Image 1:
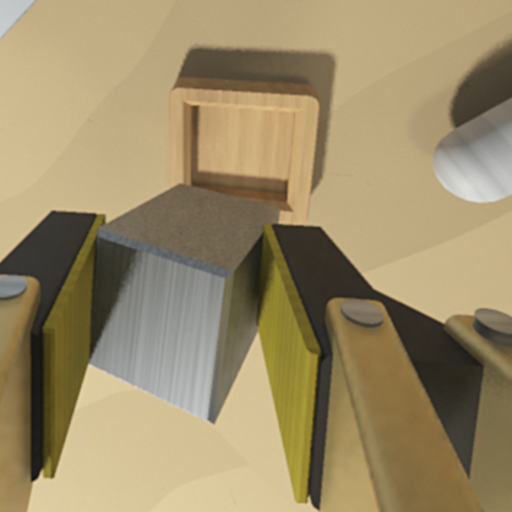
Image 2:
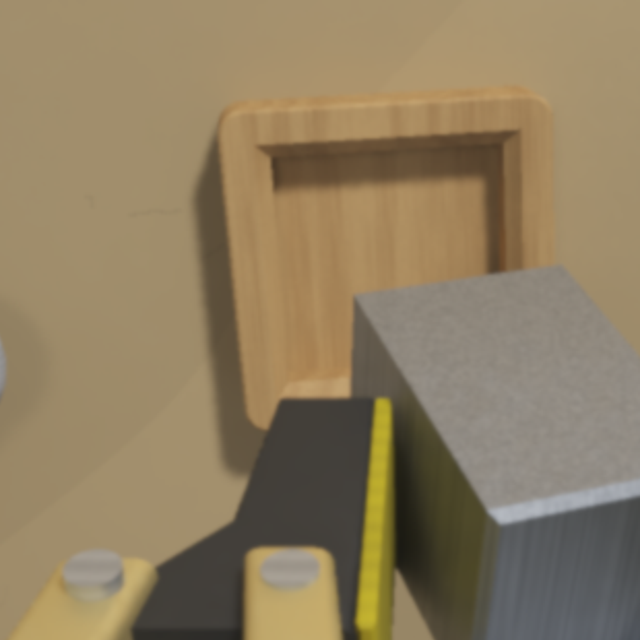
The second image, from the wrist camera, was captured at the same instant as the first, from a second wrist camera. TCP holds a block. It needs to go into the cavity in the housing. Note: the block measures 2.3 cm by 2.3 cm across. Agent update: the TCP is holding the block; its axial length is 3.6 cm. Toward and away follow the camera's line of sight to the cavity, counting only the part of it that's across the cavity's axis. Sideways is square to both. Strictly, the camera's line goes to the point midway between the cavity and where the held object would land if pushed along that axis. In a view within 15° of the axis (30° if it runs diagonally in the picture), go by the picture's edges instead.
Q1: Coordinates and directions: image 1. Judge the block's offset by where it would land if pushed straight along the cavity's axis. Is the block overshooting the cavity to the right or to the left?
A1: left
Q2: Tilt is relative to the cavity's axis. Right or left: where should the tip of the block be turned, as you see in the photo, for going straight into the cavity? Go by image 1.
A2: left
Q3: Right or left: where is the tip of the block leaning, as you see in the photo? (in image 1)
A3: right
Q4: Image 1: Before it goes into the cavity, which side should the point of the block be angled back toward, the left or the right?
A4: It should be angled back toward the left.
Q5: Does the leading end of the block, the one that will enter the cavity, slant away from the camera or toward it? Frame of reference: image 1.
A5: away
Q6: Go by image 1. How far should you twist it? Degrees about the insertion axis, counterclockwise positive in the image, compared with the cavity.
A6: +2
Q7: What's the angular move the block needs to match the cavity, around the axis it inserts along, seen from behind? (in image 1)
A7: 2 degrees counterclockwise
